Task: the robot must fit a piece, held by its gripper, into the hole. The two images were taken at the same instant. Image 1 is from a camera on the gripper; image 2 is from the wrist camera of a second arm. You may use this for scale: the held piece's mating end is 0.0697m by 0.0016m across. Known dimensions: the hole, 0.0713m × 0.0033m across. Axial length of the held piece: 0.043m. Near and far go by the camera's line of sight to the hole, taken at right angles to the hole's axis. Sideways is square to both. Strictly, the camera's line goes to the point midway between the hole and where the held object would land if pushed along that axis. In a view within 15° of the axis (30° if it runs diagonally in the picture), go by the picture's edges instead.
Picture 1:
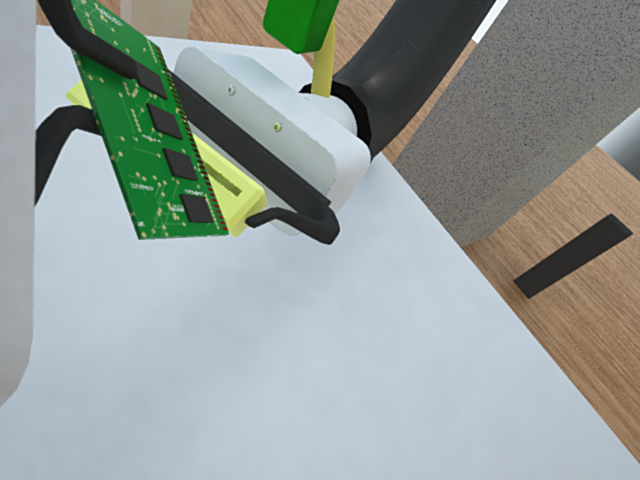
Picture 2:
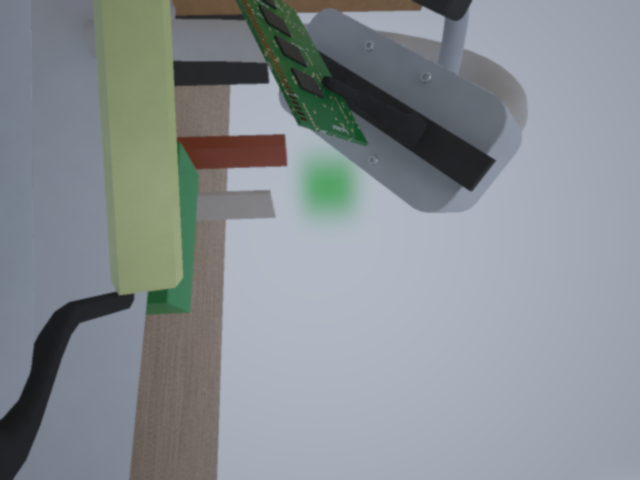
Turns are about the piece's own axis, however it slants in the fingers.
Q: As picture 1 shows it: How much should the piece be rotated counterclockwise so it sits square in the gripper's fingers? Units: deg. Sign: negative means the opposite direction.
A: -23.4
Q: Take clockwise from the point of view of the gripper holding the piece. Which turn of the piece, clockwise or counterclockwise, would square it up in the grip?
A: Clockwise
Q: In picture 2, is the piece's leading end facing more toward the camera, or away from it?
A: Toward
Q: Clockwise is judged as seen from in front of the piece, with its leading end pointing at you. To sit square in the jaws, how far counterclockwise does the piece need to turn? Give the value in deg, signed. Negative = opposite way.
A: +23.4
